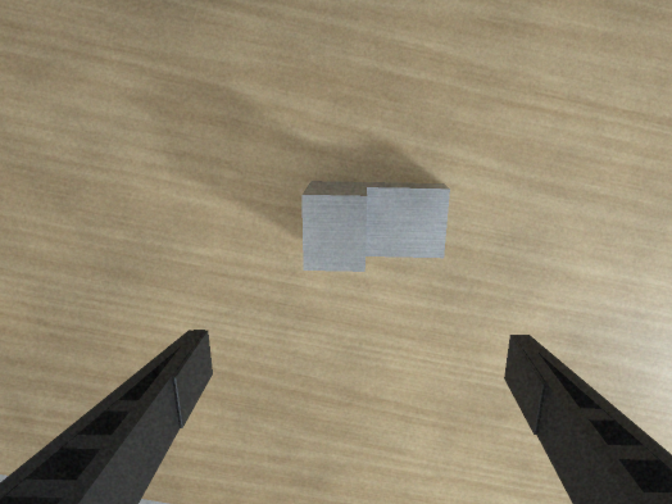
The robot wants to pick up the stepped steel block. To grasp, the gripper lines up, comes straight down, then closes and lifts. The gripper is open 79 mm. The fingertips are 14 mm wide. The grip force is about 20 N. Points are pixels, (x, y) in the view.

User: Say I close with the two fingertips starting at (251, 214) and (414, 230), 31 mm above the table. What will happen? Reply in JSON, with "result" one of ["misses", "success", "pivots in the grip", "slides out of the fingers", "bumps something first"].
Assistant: {"result": "success"}
